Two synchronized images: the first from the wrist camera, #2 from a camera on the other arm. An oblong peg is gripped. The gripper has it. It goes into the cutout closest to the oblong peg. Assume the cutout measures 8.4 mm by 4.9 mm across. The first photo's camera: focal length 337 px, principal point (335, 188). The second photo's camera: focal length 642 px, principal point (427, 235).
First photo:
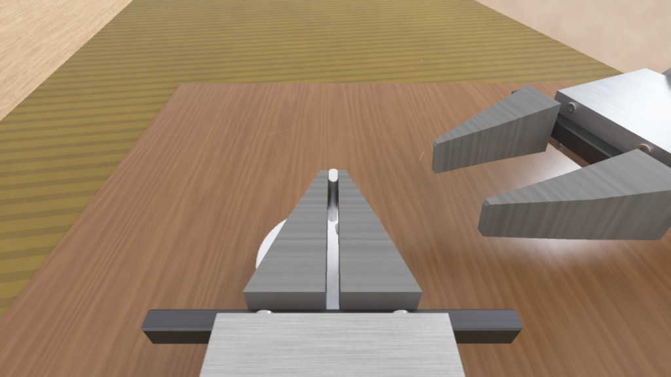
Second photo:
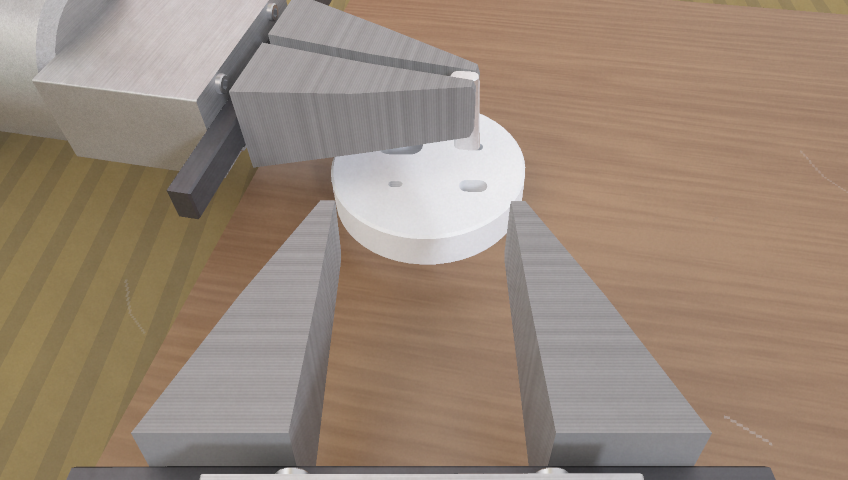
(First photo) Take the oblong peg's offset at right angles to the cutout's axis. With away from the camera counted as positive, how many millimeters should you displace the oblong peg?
3 mm

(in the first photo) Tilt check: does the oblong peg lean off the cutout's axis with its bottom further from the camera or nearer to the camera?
further

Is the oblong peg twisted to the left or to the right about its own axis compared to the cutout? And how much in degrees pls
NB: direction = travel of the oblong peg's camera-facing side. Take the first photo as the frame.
left, 9°

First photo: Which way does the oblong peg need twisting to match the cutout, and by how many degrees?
Counterclockwise, 9°
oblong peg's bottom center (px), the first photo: (332, 215)
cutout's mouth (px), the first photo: (340, 229)
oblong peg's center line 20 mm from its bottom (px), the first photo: (333, 182)
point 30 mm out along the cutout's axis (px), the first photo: (341, 179)
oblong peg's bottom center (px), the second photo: (466, 145)
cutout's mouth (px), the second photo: (473, 185)
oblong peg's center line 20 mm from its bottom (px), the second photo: (465, 87)
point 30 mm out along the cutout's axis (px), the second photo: (476, 103)
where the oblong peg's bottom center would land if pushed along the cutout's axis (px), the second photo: (466, 175)
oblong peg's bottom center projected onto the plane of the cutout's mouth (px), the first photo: (332, 233)
